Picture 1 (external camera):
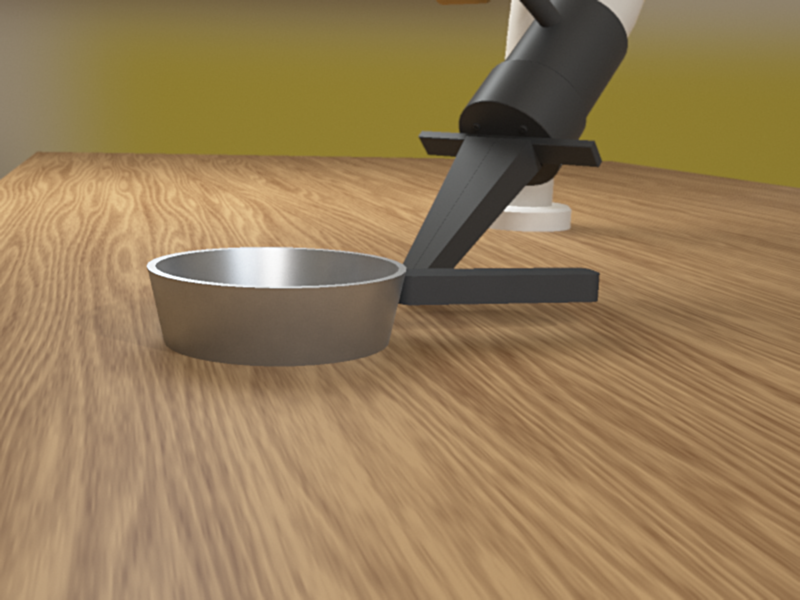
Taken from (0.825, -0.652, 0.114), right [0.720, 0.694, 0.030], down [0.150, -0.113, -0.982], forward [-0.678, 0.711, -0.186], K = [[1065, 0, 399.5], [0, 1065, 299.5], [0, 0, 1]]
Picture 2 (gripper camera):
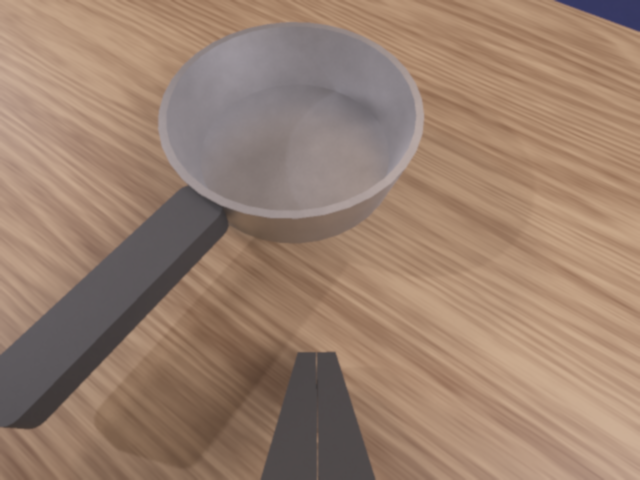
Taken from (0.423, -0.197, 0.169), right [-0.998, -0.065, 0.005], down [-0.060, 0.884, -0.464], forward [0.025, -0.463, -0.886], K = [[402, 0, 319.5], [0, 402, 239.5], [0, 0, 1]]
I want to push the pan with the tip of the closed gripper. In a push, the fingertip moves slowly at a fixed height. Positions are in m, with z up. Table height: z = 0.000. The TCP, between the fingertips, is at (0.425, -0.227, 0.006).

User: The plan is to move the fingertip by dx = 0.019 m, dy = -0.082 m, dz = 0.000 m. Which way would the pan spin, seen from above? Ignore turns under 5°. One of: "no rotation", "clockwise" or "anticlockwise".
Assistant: no rotation

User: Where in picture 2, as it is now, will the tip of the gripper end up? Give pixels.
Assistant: (288, 189)

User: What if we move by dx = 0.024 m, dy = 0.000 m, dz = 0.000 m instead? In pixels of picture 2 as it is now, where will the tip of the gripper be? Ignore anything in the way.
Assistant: (257, 360)
